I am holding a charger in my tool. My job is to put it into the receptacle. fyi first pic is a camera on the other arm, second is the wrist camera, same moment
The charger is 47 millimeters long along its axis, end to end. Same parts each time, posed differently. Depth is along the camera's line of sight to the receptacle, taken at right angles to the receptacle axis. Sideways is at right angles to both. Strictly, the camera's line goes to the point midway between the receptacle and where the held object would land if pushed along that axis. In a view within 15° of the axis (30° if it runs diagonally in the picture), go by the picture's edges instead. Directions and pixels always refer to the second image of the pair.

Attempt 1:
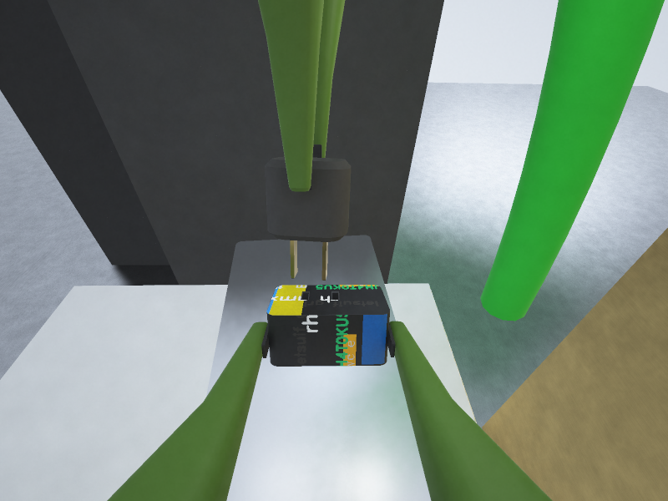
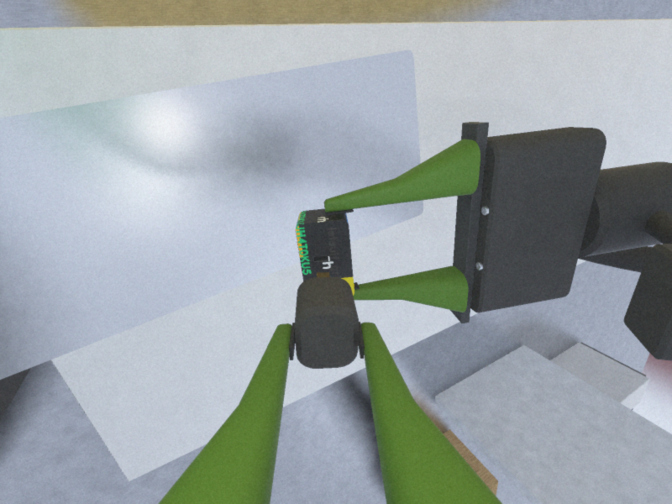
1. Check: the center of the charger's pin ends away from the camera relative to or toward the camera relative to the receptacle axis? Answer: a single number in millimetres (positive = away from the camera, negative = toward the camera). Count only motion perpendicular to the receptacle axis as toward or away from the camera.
4.4
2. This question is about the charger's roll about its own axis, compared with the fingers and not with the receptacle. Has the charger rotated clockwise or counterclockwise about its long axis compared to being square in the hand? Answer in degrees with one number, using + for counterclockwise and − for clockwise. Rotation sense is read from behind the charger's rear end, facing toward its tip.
0
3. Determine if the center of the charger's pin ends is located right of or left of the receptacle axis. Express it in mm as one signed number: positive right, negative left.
0.6
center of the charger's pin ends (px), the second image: (323, 284)
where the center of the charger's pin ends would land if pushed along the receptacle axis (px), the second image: (323, 276)
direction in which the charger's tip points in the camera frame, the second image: [-0.07, -0.39, 0.92]

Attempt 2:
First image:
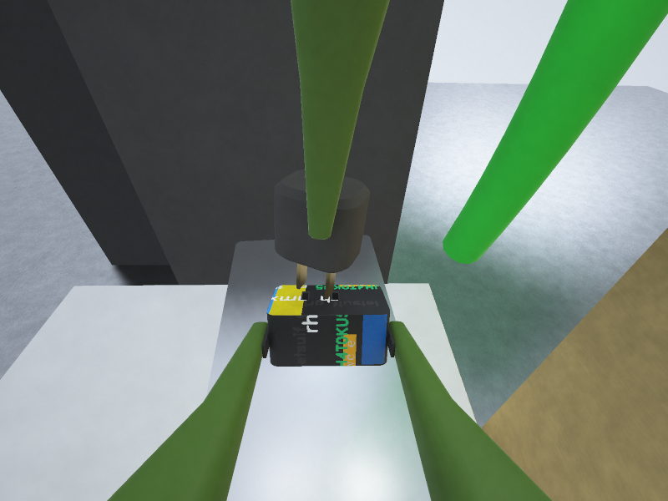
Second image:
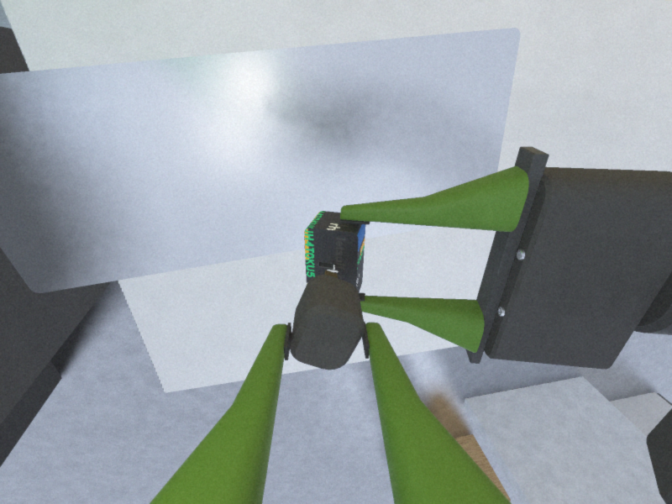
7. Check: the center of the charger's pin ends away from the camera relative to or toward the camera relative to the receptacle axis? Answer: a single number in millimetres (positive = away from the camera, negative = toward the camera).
1.7
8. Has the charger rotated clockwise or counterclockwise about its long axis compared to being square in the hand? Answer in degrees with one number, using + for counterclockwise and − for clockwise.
-23
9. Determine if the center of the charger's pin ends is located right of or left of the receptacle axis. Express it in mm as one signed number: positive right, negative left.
1.7
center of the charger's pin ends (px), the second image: (326, 282)
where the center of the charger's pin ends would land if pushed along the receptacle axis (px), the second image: (327, 279)
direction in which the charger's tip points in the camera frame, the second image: [-0.03, -0.41, 0.91]

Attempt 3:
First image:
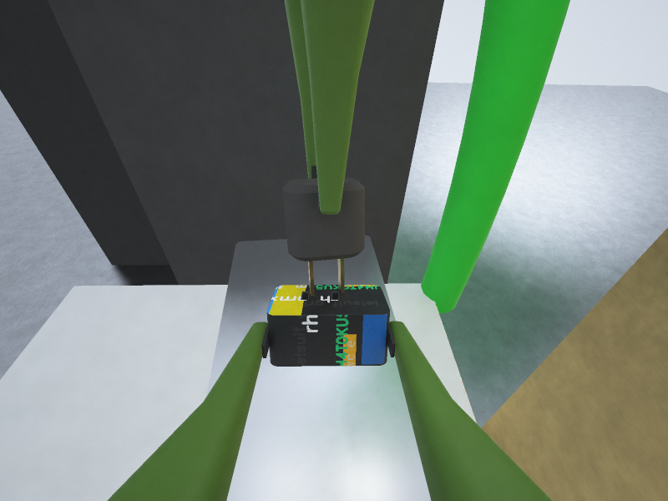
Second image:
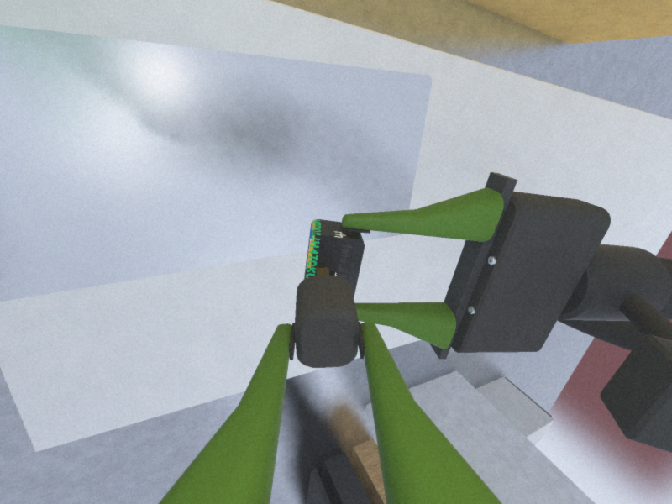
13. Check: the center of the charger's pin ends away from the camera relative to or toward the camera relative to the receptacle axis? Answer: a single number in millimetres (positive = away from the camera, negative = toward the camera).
-3.1
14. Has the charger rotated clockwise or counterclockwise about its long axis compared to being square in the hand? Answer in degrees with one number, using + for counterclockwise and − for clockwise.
0
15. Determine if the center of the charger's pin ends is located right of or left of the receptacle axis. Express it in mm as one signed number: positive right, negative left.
-1.6
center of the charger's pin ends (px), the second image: (322, 279)
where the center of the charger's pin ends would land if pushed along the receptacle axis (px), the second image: (322, 278)
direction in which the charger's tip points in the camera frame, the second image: [-0.08, -0.46, 0.88]

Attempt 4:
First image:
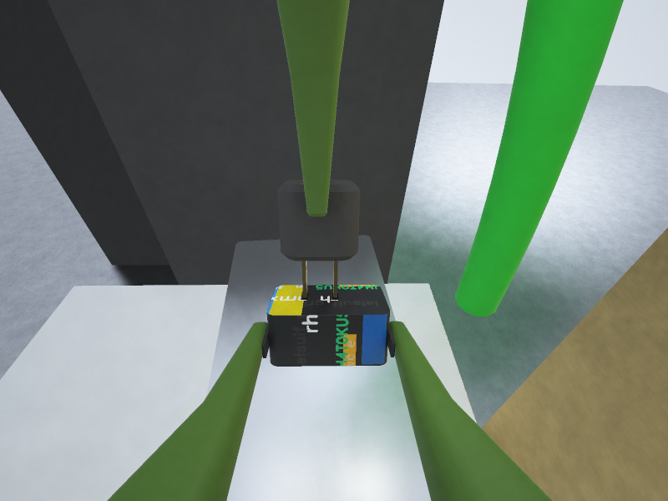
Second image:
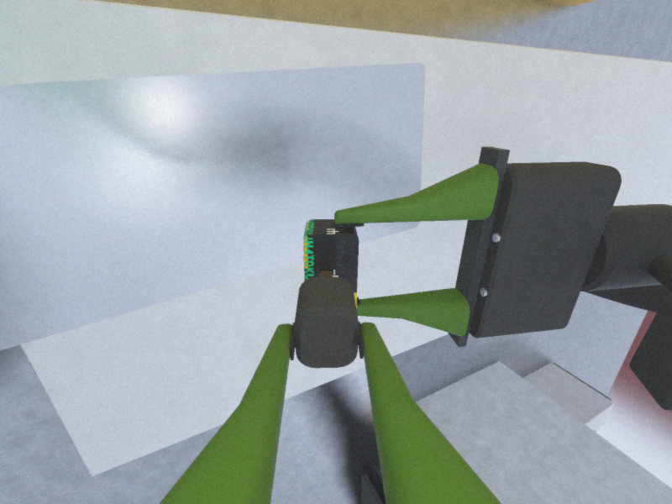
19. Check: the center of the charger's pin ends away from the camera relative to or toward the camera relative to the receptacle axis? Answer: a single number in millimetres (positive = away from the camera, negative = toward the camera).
0.0
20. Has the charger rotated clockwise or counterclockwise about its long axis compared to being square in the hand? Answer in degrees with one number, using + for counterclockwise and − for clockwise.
0
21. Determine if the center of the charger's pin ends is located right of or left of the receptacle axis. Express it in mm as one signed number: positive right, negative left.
0.0
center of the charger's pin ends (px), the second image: (326, 282)
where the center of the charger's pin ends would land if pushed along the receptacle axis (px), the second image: (326, 282)
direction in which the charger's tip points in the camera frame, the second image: [-0.03, -0.41, 0.91]
